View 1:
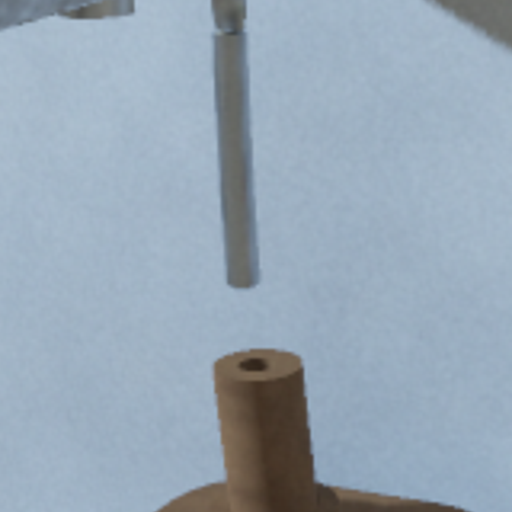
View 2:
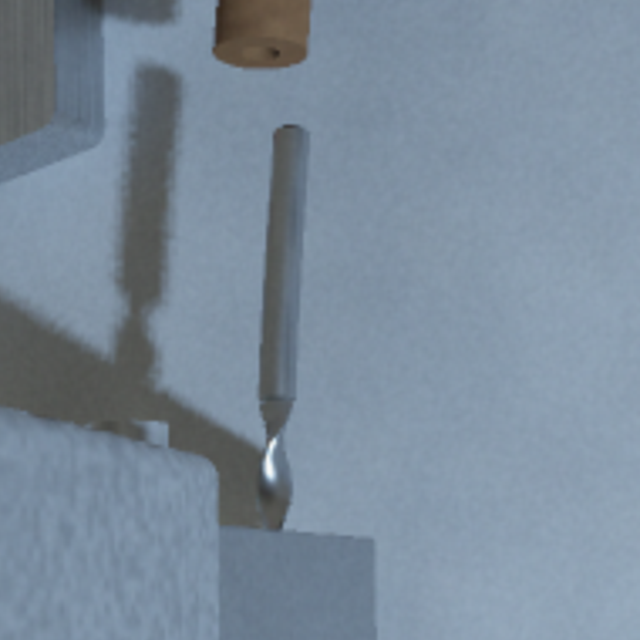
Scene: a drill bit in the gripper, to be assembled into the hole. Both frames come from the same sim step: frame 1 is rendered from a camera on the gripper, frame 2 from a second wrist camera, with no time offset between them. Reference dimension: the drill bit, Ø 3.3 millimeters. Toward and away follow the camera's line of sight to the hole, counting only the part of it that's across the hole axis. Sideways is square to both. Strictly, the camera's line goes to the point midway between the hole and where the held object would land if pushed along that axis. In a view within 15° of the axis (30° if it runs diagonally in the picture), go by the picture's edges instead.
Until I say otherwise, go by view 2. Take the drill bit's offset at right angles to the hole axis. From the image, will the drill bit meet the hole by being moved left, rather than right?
Yes

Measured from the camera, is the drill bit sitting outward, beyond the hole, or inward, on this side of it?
Outward
